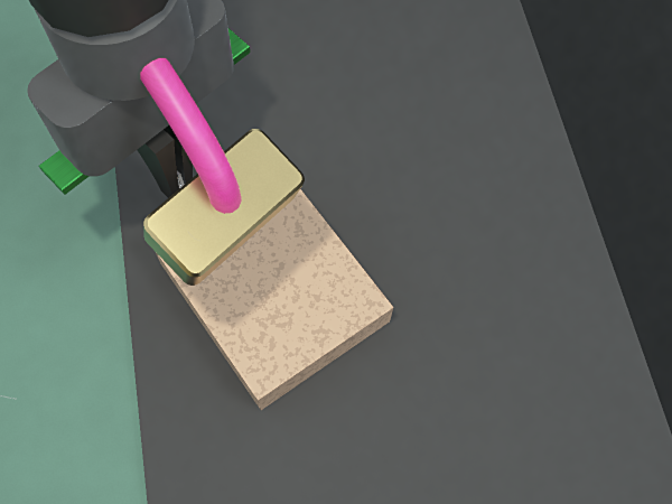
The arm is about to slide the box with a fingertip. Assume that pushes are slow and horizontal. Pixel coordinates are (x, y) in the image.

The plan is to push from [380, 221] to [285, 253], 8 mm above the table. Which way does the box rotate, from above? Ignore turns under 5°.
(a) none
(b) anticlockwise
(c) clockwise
b
